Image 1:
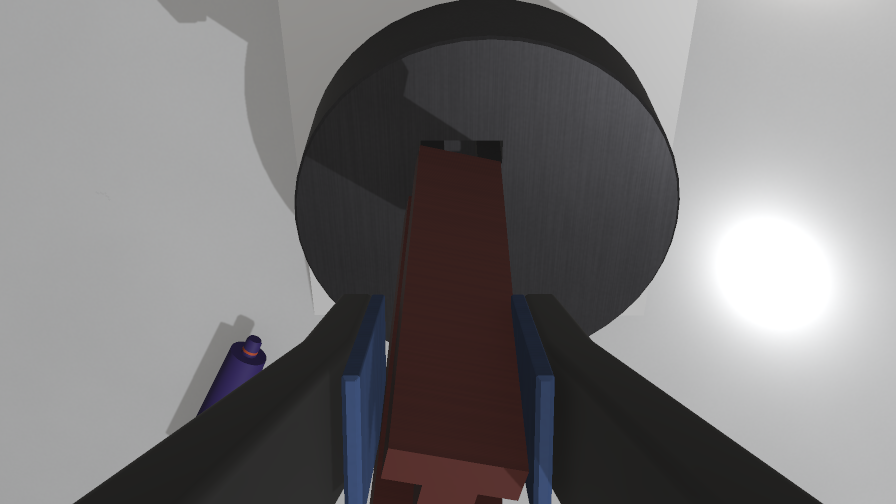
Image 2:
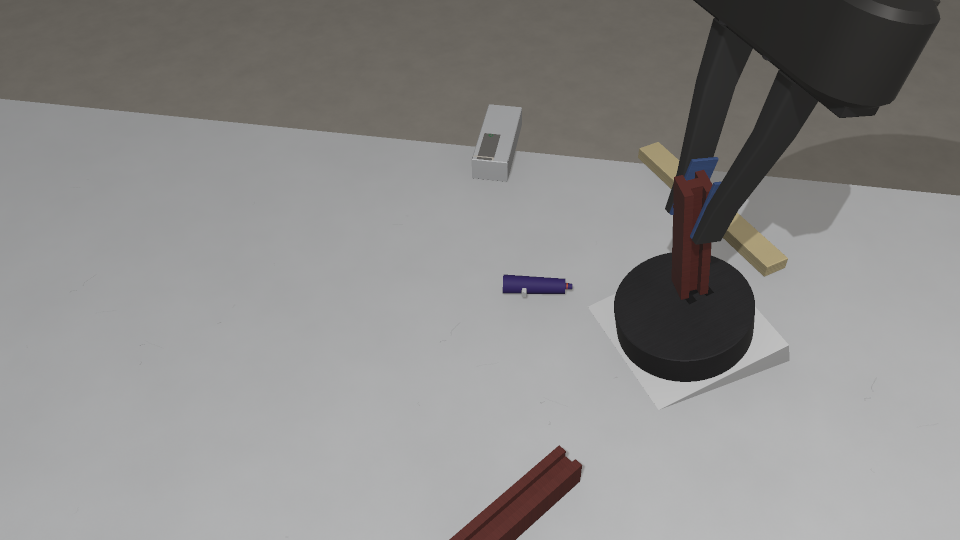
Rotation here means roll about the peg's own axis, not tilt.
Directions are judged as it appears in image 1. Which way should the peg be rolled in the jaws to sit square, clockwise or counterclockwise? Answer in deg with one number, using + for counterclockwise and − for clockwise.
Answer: +12

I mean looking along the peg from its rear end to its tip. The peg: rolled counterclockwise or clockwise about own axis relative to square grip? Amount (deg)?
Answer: clockwise, 12°
